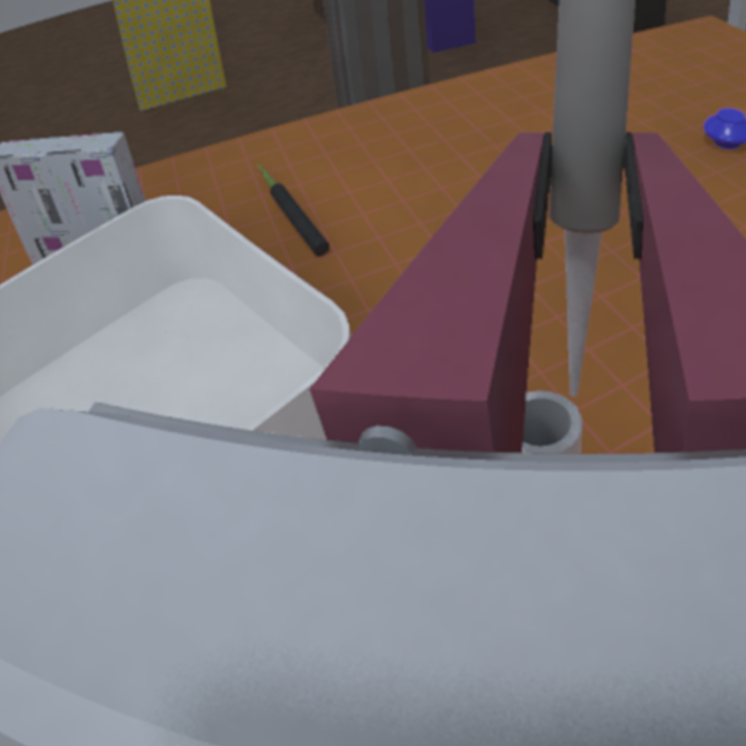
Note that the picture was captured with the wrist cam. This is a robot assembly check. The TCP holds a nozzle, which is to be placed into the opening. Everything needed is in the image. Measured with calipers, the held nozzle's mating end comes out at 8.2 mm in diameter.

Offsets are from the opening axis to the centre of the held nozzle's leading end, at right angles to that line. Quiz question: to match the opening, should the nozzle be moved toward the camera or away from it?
Toward it
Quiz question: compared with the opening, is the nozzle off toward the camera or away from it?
Away from it
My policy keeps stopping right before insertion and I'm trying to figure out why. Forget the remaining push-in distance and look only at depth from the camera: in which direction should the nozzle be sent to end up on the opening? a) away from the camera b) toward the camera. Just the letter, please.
b
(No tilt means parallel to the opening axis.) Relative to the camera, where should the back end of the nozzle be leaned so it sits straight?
Toward the camera
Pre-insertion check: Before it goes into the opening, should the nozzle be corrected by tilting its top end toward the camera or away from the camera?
Its top end should be tilted 16.6° toward the camera.
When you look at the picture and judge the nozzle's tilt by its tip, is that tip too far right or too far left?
The tip is too far left.
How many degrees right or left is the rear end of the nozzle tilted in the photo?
2.2° right.
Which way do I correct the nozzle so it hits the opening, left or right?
left
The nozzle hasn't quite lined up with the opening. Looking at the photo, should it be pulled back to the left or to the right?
It should be pulled back to the left.
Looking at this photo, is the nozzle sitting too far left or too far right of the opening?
It's sitting too far right.
